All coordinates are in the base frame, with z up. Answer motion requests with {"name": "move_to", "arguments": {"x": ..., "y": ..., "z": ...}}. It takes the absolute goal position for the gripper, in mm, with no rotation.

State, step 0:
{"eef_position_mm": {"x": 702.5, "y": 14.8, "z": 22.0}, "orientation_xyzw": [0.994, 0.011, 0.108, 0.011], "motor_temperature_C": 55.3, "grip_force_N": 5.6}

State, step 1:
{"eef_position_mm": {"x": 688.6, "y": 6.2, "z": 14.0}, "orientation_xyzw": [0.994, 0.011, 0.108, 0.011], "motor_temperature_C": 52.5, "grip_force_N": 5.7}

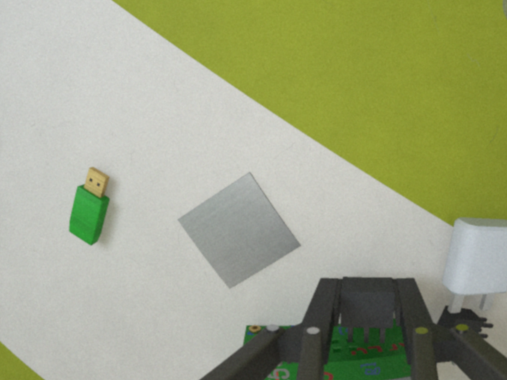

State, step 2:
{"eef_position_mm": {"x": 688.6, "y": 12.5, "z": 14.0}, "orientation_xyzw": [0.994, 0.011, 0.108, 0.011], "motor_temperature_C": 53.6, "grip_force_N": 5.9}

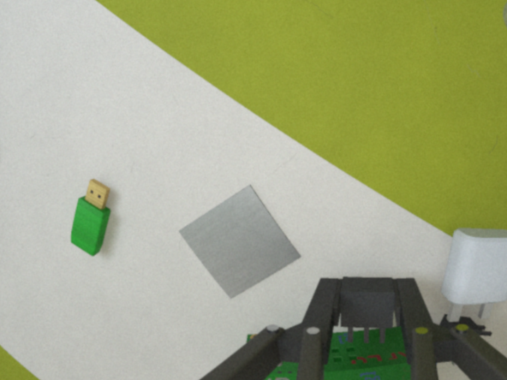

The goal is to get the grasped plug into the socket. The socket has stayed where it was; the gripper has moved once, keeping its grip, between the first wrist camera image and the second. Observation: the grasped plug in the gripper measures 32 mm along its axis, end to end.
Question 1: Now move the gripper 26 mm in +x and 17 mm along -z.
{"name": "move_to", "arguments": {"x": 714.6, "y": 12.5, "z": -3.0}}
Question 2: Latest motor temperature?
53.6 C
